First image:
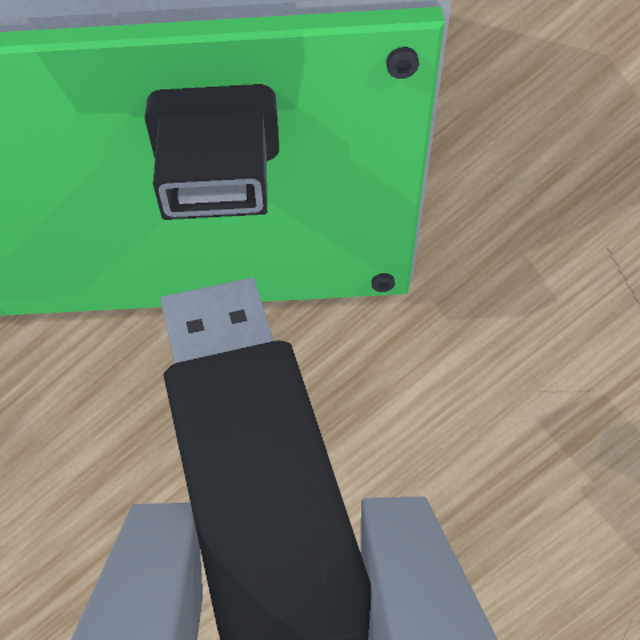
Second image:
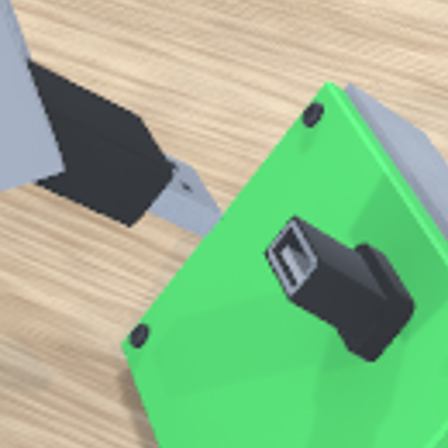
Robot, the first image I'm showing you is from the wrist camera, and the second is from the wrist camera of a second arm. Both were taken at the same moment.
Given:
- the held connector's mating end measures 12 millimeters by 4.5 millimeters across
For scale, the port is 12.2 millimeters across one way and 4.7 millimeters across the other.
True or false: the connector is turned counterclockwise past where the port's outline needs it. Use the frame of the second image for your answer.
False

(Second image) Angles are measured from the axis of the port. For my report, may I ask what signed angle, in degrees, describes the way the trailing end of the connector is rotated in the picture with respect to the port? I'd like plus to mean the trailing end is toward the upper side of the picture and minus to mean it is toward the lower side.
-4°

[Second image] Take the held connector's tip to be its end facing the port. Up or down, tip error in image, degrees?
Up 4°

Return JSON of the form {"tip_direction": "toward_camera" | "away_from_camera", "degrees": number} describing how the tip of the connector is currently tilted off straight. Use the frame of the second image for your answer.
{"tip_direction": "away_from_camera", "degrees": 13}

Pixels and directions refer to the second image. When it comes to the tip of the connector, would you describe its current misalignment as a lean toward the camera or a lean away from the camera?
Away

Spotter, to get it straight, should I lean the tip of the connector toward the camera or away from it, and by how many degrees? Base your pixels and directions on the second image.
Toward the camera, 13°
